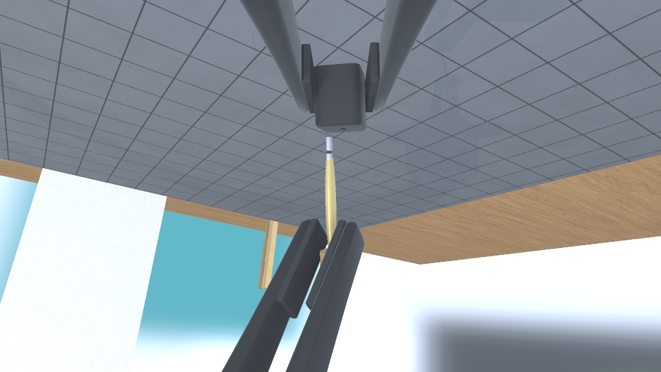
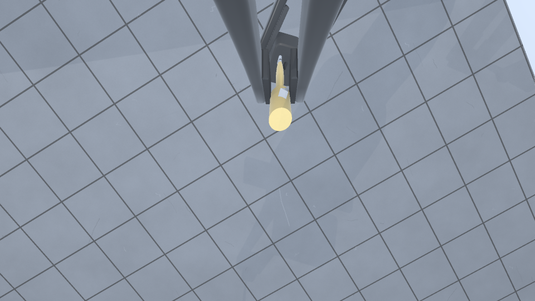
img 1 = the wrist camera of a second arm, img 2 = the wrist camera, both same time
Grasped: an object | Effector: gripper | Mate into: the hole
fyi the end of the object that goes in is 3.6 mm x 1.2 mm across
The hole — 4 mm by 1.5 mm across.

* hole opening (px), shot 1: x=343, y=129
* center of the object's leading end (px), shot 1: x=329, y=137
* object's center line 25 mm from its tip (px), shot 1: x=331, y=226
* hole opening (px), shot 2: x=284, y=66
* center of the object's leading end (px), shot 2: x=279, y=59
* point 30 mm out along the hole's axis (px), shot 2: x=289, y=97
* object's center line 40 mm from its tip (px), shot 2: x=280, y=108
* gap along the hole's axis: 0.0024 m
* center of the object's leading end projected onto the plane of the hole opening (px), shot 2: x=279, y=57
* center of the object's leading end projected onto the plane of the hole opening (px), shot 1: x=328, y=128
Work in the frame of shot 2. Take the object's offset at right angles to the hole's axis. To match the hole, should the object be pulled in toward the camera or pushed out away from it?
Pushed out
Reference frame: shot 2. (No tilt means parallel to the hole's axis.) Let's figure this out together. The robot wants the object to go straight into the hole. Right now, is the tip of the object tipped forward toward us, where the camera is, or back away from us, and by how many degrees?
Forward toward us, 2.0 degrees.
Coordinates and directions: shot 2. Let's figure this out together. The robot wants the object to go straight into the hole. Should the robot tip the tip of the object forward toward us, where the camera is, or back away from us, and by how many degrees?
Back away from us, 2.0 degrees.
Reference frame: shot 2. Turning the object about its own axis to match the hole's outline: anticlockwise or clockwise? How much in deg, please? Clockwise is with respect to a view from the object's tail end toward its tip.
Can't tell exactly from this view: somewhere between 28.0° clockwise and 2.0° anticlockwise. A closer look or another angle would help.
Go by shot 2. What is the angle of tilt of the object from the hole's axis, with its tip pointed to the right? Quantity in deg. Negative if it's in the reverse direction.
2.1
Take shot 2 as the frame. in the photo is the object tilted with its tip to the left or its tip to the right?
right
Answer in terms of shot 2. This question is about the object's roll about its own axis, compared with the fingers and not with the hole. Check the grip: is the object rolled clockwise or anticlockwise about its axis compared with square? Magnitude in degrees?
Can't tell exactly from this view: somewhere between 32.0° clockwise and 2.0° clockwise. A closer look or another angle would help.
